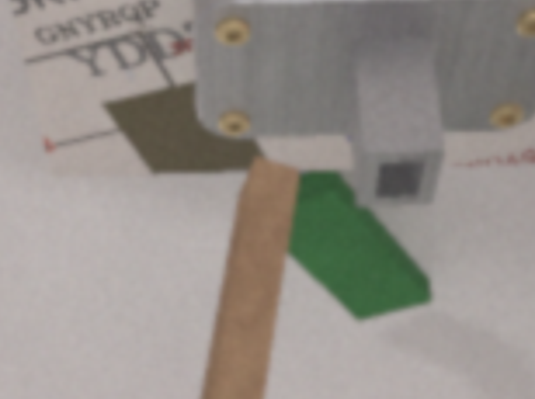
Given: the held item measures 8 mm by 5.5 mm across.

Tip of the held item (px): (268,179)
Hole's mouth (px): (399,179)
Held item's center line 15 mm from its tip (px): (251,280)
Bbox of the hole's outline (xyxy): [374, 161, 425, 197]
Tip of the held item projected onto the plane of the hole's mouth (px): (266,129)
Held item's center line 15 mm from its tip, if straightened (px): (274,287)
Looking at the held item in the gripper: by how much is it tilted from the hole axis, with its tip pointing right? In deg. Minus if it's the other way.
9
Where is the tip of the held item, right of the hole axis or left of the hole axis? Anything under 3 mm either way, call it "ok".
Left
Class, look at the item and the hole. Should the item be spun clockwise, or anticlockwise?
anticlockwise
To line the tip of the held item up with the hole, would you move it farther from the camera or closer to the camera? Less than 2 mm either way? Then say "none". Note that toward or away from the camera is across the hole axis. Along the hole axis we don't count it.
Farther
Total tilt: 11°
